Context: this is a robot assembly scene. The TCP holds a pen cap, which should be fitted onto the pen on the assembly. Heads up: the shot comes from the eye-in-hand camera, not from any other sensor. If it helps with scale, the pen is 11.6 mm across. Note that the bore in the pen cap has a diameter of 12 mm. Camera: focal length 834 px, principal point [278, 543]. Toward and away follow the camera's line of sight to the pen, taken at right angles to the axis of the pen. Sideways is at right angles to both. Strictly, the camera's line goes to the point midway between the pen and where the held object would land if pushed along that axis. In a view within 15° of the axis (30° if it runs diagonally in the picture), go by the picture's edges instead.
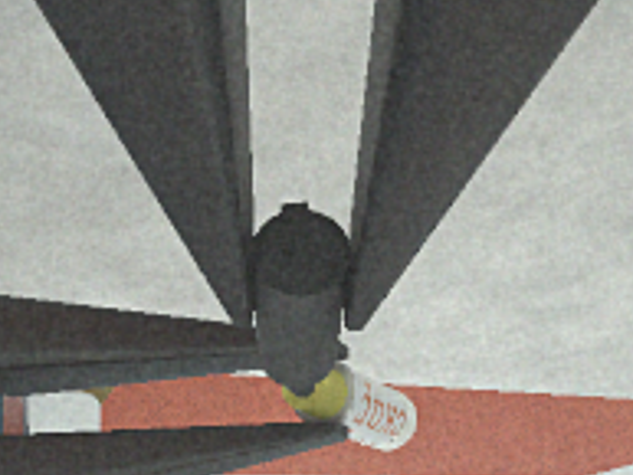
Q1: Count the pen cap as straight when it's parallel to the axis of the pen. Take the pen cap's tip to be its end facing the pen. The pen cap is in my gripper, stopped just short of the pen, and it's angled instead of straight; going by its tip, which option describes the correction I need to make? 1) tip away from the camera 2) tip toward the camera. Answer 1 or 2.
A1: 2
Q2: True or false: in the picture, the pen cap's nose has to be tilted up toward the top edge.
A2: True
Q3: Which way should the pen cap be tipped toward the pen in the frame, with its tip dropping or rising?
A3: rising
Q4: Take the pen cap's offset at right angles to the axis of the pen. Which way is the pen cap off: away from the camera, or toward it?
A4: toward
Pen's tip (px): [288, 378]
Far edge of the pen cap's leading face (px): [264, 332]
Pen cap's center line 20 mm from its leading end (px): [299, 294]
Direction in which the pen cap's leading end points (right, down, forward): [0.00, 0.26, 0.97]
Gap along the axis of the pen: 14 mm
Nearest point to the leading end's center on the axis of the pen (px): [259, 366]
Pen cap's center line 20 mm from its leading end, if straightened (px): [248, 327]
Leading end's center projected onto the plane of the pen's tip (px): [324, 365]
